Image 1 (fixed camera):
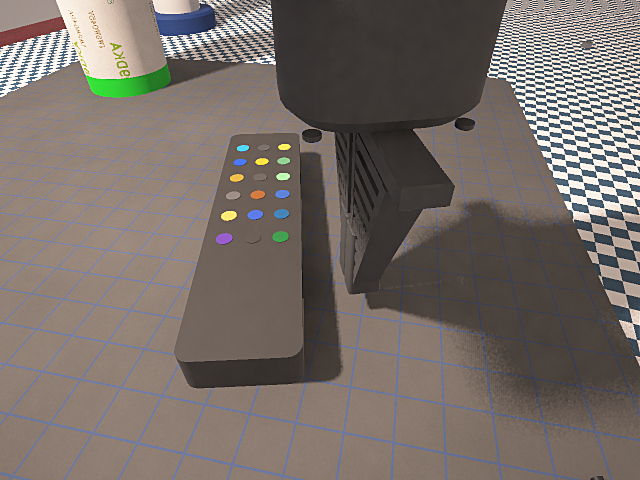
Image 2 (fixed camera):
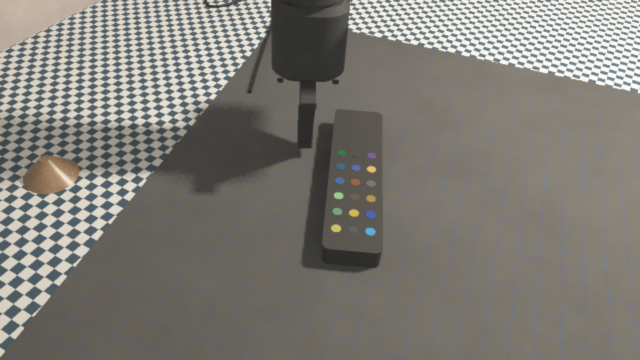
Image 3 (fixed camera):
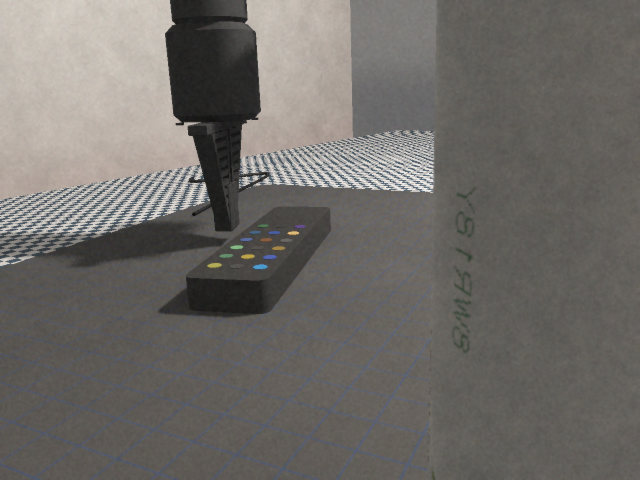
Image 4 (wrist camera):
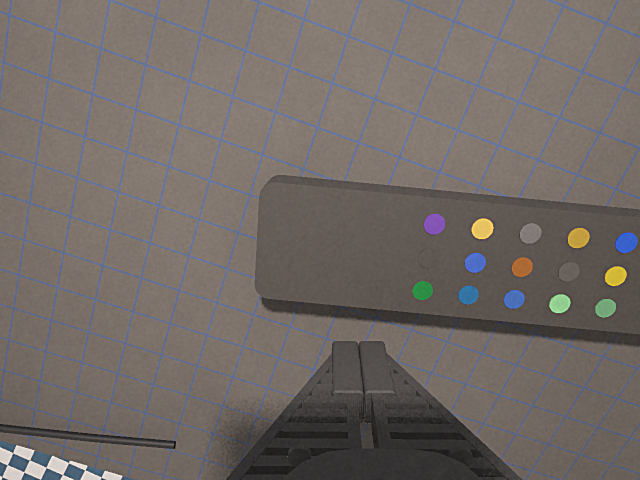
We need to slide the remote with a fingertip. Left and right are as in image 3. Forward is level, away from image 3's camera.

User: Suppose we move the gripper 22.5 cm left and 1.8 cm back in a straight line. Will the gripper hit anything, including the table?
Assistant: Yes
